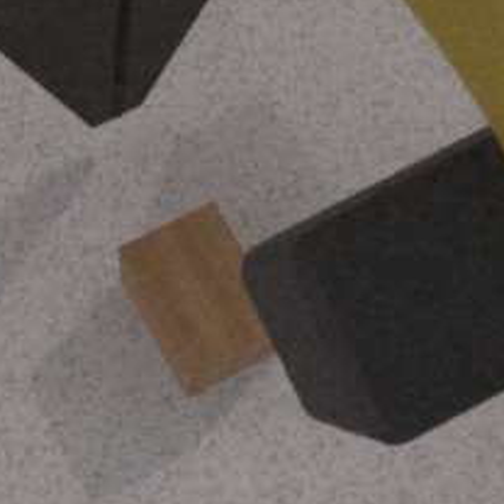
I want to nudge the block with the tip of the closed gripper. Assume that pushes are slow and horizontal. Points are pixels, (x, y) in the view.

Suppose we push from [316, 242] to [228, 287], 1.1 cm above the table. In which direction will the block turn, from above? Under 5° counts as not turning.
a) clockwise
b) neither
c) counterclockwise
b
